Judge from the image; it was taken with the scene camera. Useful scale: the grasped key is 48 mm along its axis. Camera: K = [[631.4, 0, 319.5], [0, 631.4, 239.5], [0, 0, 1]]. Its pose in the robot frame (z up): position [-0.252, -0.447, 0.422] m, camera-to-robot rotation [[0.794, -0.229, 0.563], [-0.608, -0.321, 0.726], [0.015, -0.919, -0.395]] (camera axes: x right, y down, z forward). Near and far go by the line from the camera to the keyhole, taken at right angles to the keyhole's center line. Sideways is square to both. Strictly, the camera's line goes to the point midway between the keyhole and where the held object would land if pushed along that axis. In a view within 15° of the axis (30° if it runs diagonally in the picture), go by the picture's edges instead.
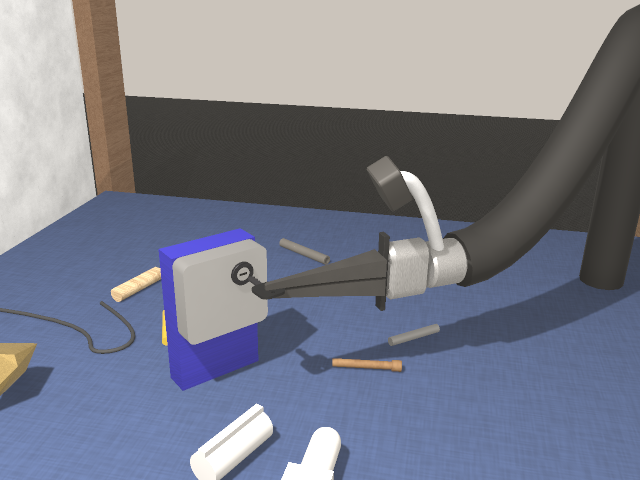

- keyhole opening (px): x=243, y=274
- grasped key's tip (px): x=249, y=277
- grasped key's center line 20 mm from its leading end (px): x=260, y=284
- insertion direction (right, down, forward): [-0.61, -0.32, 0.73]
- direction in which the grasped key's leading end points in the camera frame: [-0.61, -0.32, 0.73]
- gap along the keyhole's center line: 9.5 mm
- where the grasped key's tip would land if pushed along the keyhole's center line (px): x=245, y=274
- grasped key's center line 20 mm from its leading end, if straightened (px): x=260, y=284
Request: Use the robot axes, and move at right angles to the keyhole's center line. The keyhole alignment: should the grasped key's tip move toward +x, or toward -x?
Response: -x
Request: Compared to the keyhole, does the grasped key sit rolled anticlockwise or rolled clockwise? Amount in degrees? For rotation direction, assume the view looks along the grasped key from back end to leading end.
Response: Unclear from this view: probably between 19.0° clockwise and 18.0° anticlockwise. I'd look again from closer, or from another side.
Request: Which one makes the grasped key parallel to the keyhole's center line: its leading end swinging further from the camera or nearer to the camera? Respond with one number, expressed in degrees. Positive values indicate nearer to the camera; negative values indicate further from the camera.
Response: 0.0
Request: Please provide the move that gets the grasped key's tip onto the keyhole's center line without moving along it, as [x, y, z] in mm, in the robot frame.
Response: [-2.1, 0.0, 0.7]
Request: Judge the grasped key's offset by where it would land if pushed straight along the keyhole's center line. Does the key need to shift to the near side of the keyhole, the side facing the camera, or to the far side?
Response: near
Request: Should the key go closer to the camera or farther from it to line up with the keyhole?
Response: Closer
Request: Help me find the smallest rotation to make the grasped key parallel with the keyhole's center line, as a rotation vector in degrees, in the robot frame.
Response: [0, 0, 0]
